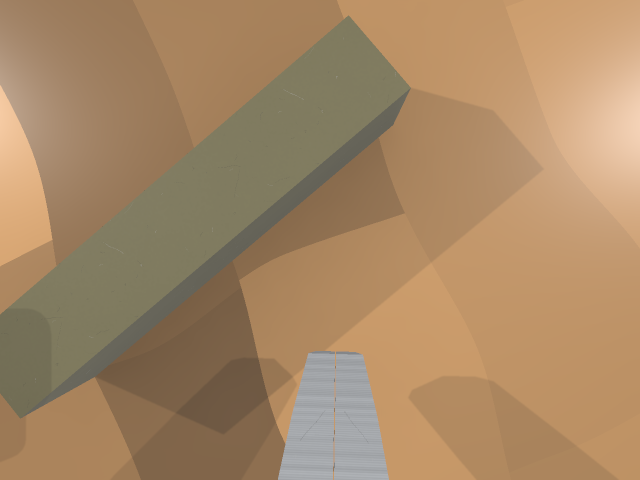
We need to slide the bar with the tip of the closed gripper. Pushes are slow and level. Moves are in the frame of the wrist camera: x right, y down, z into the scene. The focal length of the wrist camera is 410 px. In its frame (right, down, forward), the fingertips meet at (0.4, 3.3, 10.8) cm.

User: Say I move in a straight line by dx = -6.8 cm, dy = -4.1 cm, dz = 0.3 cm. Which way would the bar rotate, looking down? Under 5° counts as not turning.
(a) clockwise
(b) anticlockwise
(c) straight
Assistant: a

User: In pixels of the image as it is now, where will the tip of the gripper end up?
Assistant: (84, 210)

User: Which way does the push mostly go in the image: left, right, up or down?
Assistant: left

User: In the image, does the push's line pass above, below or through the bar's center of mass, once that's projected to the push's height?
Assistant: Below it

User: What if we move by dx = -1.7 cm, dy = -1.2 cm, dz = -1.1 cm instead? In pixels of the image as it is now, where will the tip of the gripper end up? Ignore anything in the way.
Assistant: (265, 324)

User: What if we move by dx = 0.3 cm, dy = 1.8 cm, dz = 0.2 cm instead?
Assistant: (346, 425)

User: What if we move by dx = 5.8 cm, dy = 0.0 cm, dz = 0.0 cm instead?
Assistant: (554, 363)

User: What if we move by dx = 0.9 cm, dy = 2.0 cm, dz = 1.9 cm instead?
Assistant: (361, 409)

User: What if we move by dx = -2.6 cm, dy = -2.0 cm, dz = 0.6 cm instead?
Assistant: (239, 283)
